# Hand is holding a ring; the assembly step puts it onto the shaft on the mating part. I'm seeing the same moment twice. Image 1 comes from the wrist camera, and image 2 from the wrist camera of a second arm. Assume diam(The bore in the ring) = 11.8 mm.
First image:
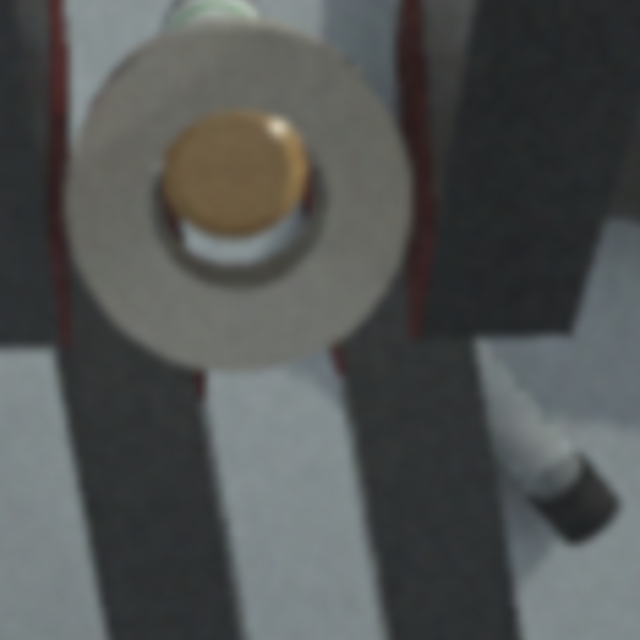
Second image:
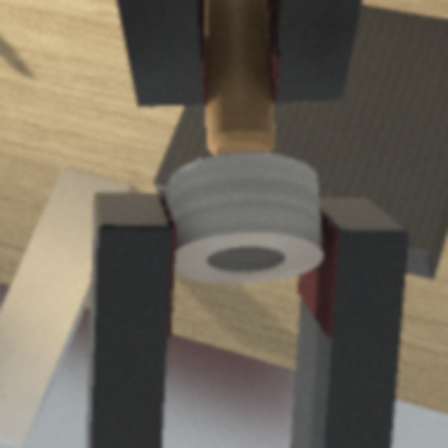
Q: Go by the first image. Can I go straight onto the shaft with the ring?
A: Yes. It's lined up and straight, so slide it straight on.
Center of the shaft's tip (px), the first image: [233, 170]
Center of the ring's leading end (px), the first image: [235, 179]
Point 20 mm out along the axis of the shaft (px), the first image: [239, 206]
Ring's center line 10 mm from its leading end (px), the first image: [237, 196]
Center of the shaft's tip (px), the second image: [241, 152]
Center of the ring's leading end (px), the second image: [242, 181]
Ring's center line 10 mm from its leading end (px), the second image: [245, 243]
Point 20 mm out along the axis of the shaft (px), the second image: [246, 275]
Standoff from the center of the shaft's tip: 5 mm
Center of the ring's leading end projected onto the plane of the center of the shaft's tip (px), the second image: [241, 152]
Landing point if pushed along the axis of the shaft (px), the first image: [233, 170]
